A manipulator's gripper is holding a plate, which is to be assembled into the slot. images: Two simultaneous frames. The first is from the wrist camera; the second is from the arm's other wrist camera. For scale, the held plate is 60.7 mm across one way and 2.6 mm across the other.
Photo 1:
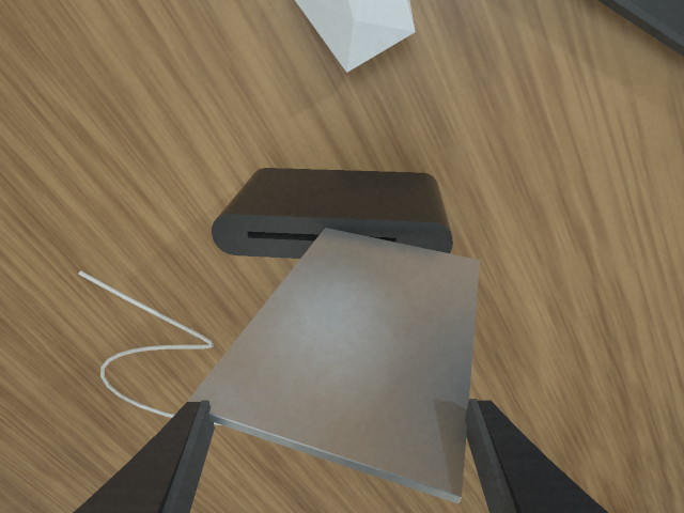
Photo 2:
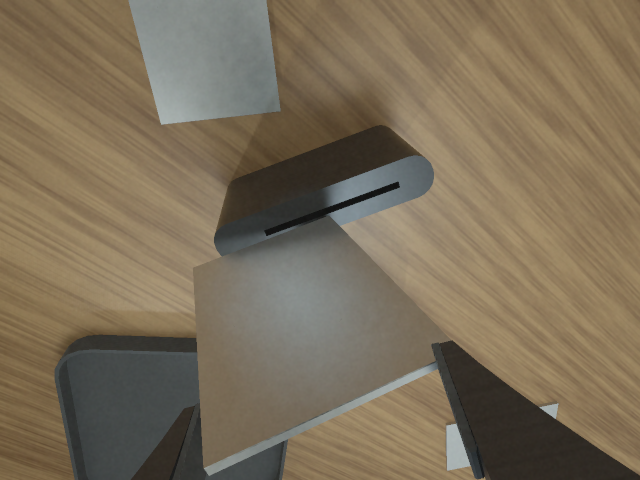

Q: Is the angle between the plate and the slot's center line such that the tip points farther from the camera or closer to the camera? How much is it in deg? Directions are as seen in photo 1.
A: closer, 1°
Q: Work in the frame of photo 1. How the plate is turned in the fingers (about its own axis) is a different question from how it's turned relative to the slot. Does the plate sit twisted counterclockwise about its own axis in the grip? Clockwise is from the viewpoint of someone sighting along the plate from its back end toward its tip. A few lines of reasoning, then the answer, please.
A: Across its tip, its midline runs from x=325, y=230 to x=479, y=262
Square in the fingers, that would run from x=325, y=235 to x=480, y=257
So it's rolled about 4° clockwise
So: no
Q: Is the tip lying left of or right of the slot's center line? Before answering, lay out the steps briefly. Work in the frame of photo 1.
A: Tip at x=399, y=245, slot at x=320, y=237
Gap along the axis ≈ 6.3 mm
Pushed straight in, it lands at x=398, y=238
Its miss has a component of 77.5 px right
Scale that way ≈ 2.48 px/mm
Offset = 77.5 / 2.48 = 31.2 mm
So: right
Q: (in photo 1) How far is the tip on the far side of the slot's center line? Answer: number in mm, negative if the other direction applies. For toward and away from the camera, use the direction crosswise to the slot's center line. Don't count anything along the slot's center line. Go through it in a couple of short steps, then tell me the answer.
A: Photo 1: tip at x=399, y=245, slot at x=320, y=237
Photo 2: tip at x=263, y=243, slot at x=331, y=209
Let g be the gap along the axis, d the offset away from photo 1's camera, and s the offset to the right in photo 1
s ≈ 31.3 mm
In photo 1 it looks -6.0 mm out along the axis: 0.47 g + 0.87 d - 0.16 s = -6.0
In photo 2 it looks 4.5 mm out along the axis: 0.41 g - 0.91 d - 0.07 s = 4.5
Solving: g = 6.3 mm, d = -4.5 mm
So: -4.5
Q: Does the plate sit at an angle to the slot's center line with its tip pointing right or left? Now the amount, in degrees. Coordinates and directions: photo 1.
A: right, 12°
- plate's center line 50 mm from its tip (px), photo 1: x=366, y=322
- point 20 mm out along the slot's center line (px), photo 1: x=313, y=262
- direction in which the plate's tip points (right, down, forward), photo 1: [0.30, -0.47, 0.83]
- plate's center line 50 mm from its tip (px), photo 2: x=291, y=304
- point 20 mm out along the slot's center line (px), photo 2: x=338, y=229
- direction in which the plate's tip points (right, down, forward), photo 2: [-0.29, -0.37, 0.88]
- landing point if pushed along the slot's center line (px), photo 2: x=264, y=236
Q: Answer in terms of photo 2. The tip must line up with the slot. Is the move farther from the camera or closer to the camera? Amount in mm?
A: closer, 8.7 mm
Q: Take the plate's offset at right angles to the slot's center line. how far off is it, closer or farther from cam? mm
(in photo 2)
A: farther, 8.7 mm
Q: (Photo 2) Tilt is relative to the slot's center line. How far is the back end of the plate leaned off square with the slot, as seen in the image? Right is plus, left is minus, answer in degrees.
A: 11°
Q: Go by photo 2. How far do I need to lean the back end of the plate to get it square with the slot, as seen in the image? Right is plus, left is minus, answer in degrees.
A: -11°
